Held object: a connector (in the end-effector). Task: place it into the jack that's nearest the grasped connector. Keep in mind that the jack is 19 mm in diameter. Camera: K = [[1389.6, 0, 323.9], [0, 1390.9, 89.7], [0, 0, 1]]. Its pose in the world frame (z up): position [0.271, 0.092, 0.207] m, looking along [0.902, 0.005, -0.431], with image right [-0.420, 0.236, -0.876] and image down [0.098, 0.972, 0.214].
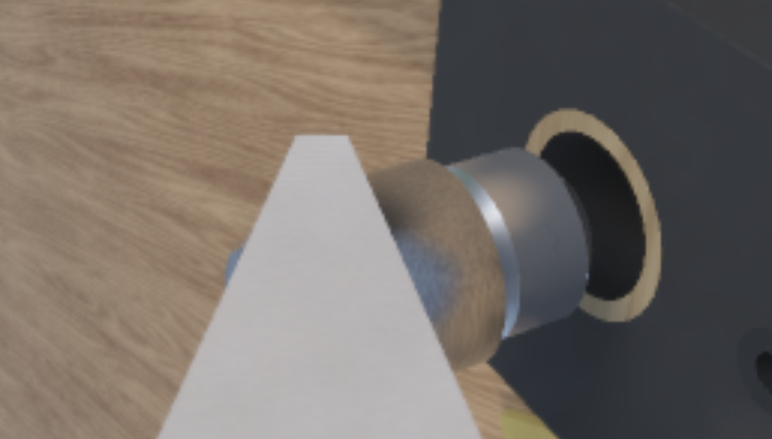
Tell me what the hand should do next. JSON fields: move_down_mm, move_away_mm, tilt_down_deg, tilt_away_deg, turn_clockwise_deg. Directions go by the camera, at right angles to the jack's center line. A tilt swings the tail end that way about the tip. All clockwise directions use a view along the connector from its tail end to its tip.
{"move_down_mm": 0.0, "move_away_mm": 0.0, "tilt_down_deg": 0, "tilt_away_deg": 0, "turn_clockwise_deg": 0}

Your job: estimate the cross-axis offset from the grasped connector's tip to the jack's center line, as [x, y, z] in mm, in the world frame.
[0.0, 0.0, 0.0]

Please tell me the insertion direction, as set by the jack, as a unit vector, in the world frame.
[0.00, 0.00, -1.00]

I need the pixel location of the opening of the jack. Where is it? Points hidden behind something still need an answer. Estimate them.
(587, 215)

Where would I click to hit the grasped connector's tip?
(553, 226)

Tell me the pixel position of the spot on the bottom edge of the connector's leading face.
(573, 284)

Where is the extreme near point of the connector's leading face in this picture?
(586, 215)

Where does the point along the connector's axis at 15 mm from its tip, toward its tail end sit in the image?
(435, 264)

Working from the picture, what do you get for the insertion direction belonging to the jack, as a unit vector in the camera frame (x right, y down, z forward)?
[0.88, -0.21, 0.43]

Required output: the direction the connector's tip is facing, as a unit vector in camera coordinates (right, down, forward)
[0.88, -0.21, 0.43]

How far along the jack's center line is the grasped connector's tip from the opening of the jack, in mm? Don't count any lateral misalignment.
4.6 mm

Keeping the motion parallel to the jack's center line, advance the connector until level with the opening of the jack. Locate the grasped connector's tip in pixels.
(587, 215)

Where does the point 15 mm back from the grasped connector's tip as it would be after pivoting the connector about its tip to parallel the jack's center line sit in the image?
(435, 264)
